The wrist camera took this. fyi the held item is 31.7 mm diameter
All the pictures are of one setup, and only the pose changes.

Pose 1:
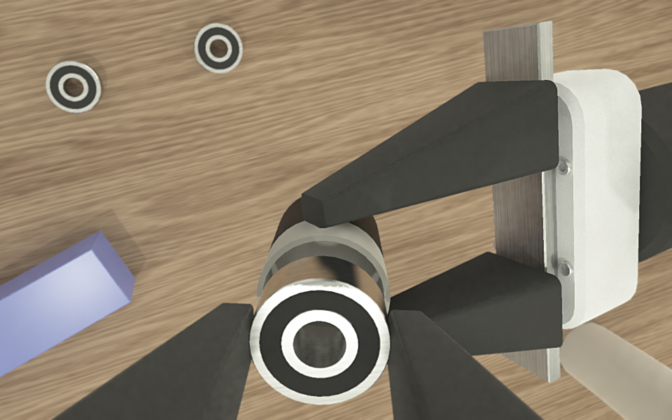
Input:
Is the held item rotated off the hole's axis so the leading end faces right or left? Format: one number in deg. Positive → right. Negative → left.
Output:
0

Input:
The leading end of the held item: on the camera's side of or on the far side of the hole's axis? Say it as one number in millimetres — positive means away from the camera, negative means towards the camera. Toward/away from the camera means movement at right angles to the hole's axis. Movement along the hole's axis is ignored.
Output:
0.0
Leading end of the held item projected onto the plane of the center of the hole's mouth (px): [323, 297]

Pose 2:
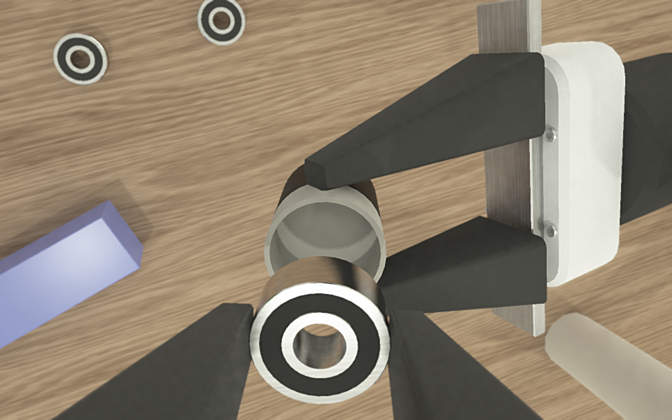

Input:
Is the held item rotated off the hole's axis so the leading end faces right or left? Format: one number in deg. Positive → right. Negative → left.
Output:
0

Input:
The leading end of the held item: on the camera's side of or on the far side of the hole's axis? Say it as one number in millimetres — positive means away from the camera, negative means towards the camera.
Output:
4.5
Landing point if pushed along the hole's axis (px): [325, 269]

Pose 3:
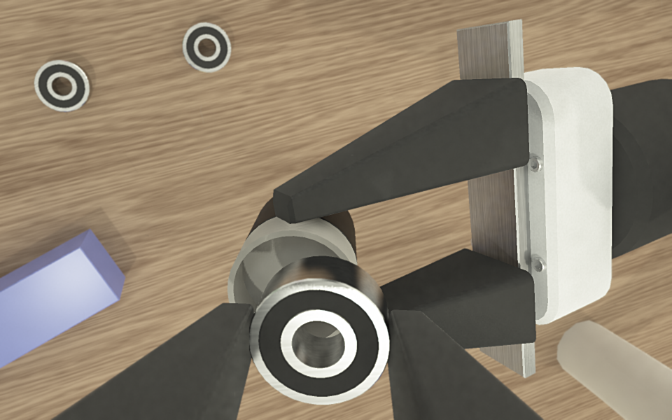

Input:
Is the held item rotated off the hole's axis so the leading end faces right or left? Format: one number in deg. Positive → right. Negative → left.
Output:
3
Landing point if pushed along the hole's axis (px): [325, 294]
